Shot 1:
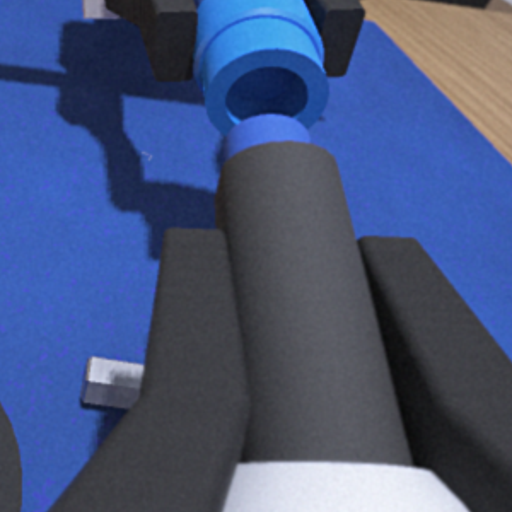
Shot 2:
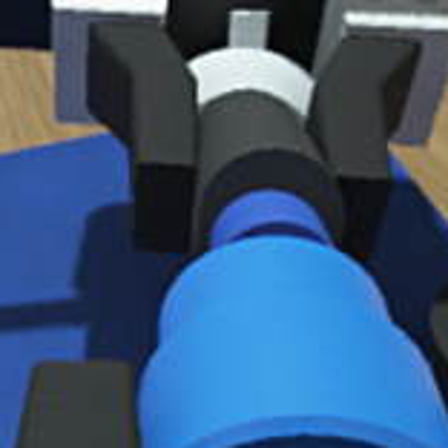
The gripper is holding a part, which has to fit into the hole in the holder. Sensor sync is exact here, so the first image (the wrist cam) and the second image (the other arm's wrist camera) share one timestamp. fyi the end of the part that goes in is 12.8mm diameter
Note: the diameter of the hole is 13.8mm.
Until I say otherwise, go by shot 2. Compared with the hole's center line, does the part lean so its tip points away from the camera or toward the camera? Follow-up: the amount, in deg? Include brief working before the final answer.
Tip at [276, 276]
50 mm back along its center line: [239, 147]
If it were straight, that would be at [243, 92]
The difference has a component of 50.6 px away from the camera
At about 5.81 px/mm, that's 50.6 / 5.81 = 8.7 mm
Its tail end leans asin(8.7 / 50) = 10° that way, so its tip points toward the camera
Final answer: 10 degrees toward
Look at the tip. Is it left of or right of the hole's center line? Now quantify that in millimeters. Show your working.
Tip at [276, 276], hole at [271, 331]
Gap along the axis ≈ 9.5 mm
Pushed straight in, it lands at [287, 335]
Its miss has a component of 15.2 px right
Scale that way ≈ 11.1 px/mm
Offset = 15.2 / 11.1 = 1.4 mm
Final answer: 1.4 mm right
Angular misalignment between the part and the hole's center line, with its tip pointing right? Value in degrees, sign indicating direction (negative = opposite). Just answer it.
2
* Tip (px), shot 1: [265, 140]
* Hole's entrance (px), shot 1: [266, 100]
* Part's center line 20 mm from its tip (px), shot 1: [283, 266]
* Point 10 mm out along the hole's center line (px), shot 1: [276, 141]
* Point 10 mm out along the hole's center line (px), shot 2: [261, 270]
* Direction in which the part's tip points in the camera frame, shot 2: [-0.11, 0.28, -0.95]
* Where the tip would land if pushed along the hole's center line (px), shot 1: [257, 101]
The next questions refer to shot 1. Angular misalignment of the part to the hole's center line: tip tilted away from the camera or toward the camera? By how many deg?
10 degrees toward
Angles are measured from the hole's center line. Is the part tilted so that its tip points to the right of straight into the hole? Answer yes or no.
yes
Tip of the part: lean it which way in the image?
Left
